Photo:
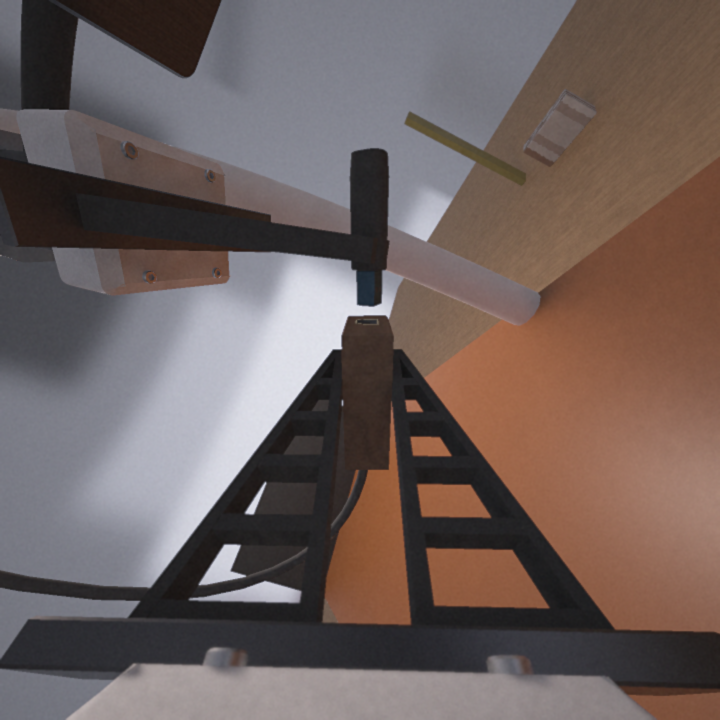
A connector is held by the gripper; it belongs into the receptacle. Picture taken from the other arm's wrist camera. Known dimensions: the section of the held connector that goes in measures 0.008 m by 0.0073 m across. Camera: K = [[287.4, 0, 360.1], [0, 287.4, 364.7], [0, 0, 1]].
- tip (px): (368, 304)
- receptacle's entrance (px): (366, 321)
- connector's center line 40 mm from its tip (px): (369, 176)
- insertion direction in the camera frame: [0.01, 0.93, 0.36]
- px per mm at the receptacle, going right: 2.6
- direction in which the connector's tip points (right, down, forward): [0.01, 0.93, 0.36]
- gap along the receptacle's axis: 7.0 mm
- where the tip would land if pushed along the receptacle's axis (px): (368, 323)
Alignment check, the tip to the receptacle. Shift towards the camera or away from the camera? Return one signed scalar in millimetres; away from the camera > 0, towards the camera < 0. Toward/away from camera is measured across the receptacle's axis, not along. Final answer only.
3.8
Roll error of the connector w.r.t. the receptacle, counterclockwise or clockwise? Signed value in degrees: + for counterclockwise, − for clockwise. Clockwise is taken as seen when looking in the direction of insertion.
-23
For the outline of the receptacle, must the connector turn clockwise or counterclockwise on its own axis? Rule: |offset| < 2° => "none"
counterclockwise
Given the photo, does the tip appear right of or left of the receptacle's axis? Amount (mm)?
right, 0.7 mm
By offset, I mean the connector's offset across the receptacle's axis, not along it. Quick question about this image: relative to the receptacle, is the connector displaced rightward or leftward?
It's displaced rightward.
